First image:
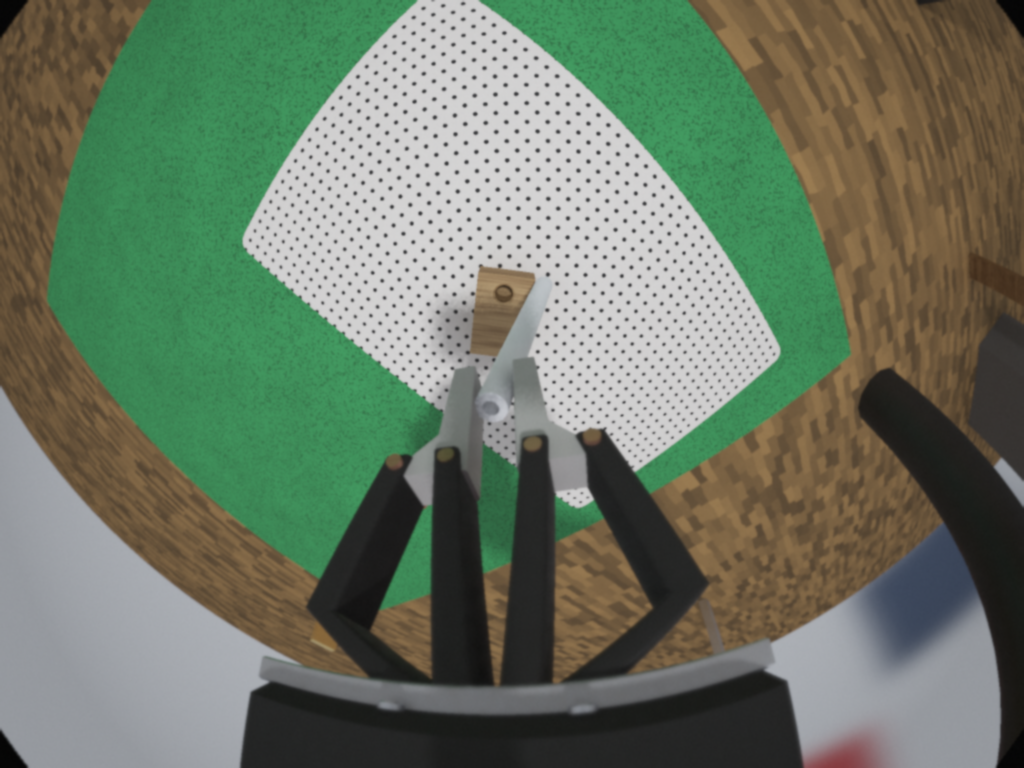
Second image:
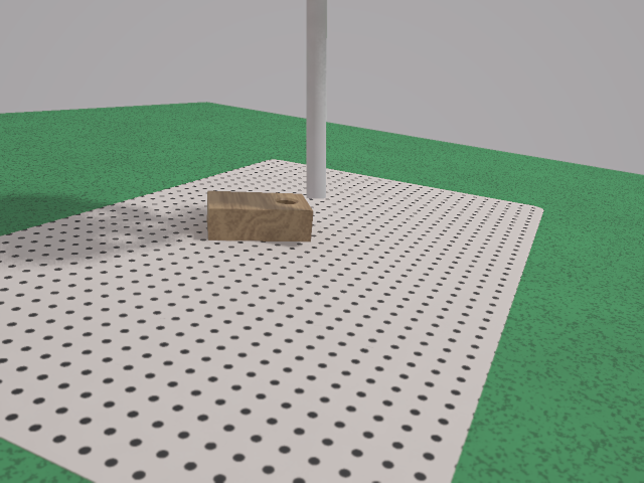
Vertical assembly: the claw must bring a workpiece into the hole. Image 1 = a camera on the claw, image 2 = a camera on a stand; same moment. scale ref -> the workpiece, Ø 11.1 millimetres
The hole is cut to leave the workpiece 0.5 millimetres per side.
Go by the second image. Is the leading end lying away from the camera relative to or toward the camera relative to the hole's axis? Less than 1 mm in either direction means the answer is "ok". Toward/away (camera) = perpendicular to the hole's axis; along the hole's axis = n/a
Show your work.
The second image: leading end at (316, 197), hole at (286, 200)
The first image: leading end at (544, 284), hole at (503, 294)
Let g be the gap along the axis, d the offset away from the second image's camera, and s the offset to the right in the second image
s ≈ 17.1 mm
In the second image it looks 3.0 mm out along the axis: 0.96 g + 0.26 d - 0.01 s = 3.0
In the first image it looks 24.4 mm across the axis (right is positive): -0.98 d + 0.2 s = 24.4
Solving: g = 9.1 mm, d = -21.4 mm
Answer: Toward

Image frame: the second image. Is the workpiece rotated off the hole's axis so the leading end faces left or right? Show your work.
Leading end at (316, 197)
50 mm back along its center line: (316, 107)
If it were straight, that would be at (323, 108)
The difference has a component of 7.2 px left
At about 1.83 px/mm, that's 7.2 / 1.83 = 3.9 mm
Its back end leans asin(3.9 / 50) = 4° that way, so its leading end points right
Answer: Right

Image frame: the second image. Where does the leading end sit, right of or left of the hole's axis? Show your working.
Leading end at (316, 197), hole at (286, 200)
Gap along the axis ≈ 9.1 mm
Pushed straight in, it lands at (314, 213)
Its miss has a component of 29.0 px right
Scale that way ≈ 1.7 px/mm
Offset = 29.0 / 1.7 = 17.1 mm
Answer: Right

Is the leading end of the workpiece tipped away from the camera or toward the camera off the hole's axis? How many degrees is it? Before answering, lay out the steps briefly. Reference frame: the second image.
If it were straight, the workpiece would be seen about 75° from end-on
It's seen about 84° from end-on
Its back end leans 84 - 75 = 9° away from the camera, so its leading end points toward the camera
Answer: Toward, 9°
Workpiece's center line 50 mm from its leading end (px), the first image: (532, 311)
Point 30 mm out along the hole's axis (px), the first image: (502, 308)
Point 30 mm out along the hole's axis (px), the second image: (289, 151)
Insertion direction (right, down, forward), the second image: [-0.09, 0.94, 0.33]
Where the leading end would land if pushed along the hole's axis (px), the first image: (543, 281)
